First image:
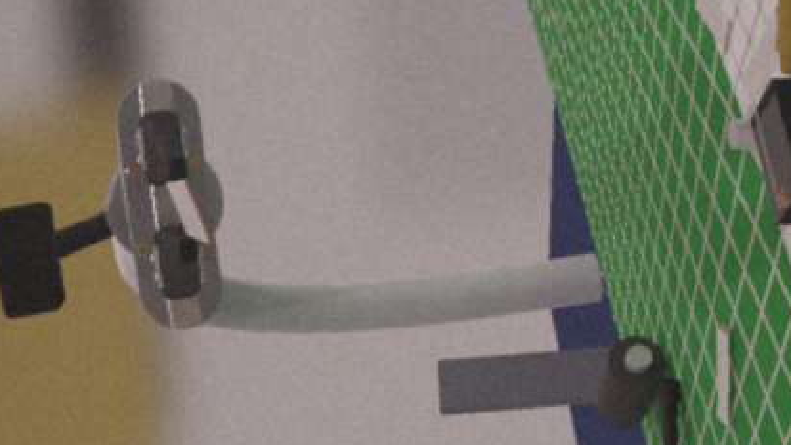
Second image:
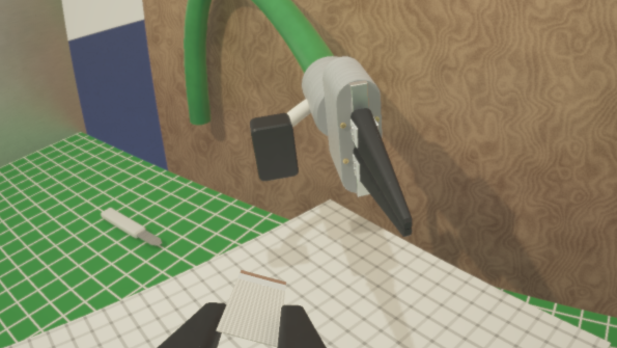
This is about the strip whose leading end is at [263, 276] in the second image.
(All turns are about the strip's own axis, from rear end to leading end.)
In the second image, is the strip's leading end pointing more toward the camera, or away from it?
Away
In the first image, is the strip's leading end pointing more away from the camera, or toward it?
Toward
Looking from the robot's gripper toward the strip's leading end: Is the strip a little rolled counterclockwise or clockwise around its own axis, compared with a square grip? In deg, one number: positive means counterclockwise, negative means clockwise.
-15.0
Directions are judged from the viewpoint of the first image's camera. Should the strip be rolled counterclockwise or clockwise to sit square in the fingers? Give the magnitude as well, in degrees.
Clockwise, 15.0°
